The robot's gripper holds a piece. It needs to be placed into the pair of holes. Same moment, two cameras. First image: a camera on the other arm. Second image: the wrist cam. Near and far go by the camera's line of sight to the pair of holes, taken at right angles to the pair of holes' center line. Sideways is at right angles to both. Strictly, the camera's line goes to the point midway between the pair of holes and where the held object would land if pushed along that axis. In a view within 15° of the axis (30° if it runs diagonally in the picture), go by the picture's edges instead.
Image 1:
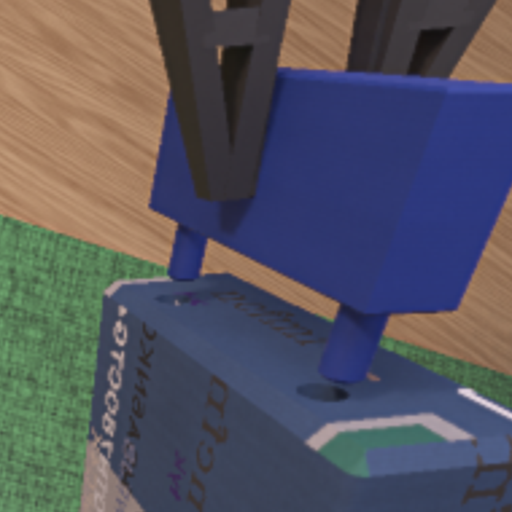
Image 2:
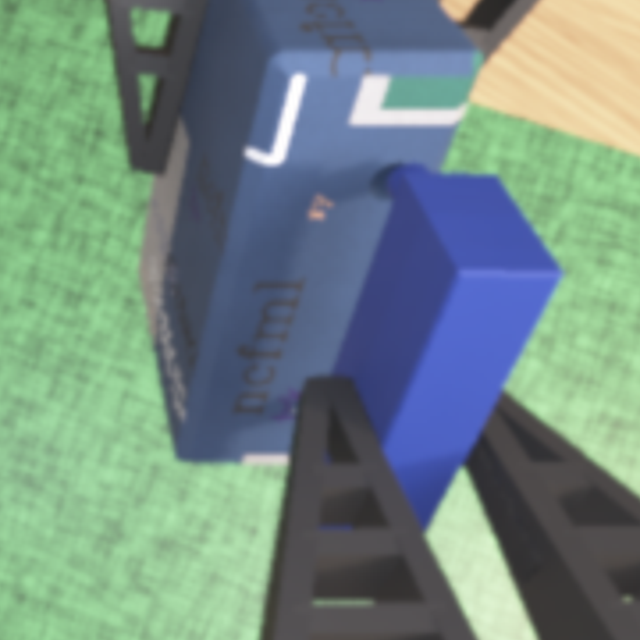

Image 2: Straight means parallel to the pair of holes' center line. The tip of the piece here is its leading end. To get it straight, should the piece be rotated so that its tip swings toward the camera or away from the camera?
Toward the camera
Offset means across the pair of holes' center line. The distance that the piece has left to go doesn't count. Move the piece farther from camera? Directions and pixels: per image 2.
Yes
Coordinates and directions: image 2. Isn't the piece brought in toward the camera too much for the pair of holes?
Yes
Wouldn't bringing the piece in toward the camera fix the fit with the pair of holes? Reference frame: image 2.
No
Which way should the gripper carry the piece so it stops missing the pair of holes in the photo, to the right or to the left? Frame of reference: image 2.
It should carry it to the left.
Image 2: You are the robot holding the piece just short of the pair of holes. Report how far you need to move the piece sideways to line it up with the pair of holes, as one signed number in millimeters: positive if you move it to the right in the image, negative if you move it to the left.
-1.4 mm
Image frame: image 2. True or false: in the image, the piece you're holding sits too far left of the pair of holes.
False
